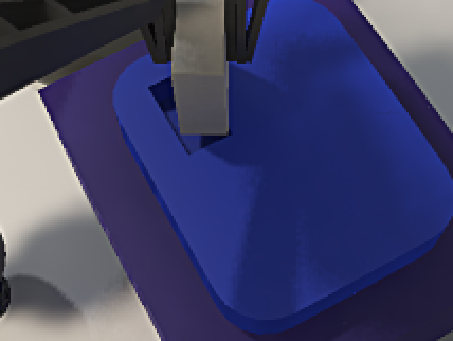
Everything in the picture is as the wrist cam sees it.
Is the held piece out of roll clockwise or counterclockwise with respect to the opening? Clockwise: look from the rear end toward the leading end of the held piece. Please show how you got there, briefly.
Across its leading end, its midline runs from (182, 96) to (227, 96)
Matched to the opening, that would run from (185, 106) to (225, 87)
So it's rolled about 29° clockwise
Final answer: Clockwise

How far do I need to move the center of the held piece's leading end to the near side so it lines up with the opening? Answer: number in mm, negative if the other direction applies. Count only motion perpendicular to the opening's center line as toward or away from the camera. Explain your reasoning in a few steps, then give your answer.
Leading end at (205, 96), opening at (189, 109)
Gap along the axis ≈ 0.1 mm
Pushed straight in, it lands at (205, 97)
Its miss has a component of 10.8 px to the far side
Scale that way ≈ 4.33 px/mm
Offset = 10.8 / 4.33 = 2.5 mm
Final answer: 2.5

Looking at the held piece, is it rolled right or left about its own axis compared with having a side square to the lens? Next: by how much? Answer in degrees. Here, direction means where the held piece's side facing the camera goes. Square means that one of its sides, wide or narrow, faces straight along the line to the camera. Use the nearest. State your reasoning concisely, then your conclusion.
Across its leading end, its midline runs from (182, 96) to (227, 96)
Square to the camera, that would run from (182, 99) to (227, 94)
So it's rolled about 6° left
Final answer: Left, 6 deg

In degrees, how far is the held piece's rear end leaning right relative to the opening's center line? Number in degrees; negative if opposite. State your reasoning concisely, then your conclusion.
Leading end at (205, 96)
20 mm back along its center line: (199, 36)
If it were straight, that would be at (199, 36)
The difference has a component of 0.0 px right
At about 5.79 px/mm, that's 0.0 / 5.79 = 0.0 mm
Its rear end leans asin(0.0 / 20) = 0° that way
Final answer: 0
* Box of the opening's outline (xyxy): [147, 67, 232, 155]
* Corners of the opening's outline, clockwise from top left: (147, 87), (190, 67), (232, 133), (188, 155)
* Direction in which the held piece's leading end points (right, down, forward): [0.02, 0.30, 0.95]
